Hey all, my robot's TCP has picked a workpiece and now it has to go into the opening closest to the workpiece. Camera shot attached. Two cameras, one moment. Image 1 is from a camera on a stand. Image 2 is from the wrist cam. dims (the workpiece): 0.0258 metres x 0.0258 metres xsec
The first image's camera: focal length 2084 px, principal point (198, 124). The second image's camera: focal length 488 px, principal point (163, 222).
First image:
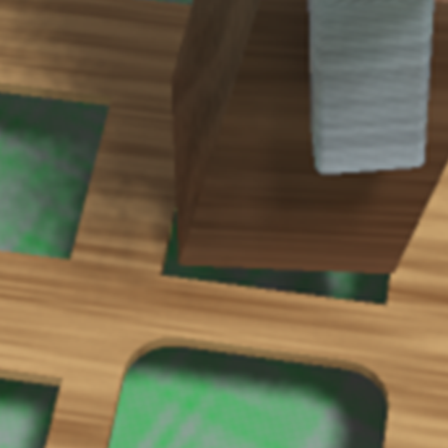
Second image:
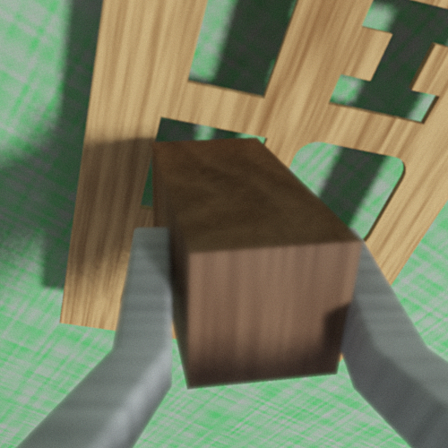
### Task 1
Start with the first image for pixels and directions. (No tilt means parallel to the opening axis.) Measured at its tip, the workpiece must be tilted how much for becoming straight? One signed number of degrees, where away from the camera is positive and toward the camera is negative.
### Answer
-5.4°

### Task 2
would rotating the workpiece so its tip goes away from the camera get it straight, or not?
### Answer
no

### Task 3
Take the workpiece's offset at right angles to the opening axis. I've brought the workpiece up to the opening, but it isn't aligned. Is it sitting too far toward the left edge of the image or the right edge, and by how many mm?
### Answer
The left edge, 1.1 mm

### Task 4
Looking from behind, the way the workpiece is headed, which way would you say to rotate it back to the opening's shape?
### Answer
Clockwise.

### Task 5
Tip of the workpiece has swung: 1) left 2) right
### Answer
1

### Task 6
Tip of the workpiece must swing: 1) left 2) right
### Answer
2
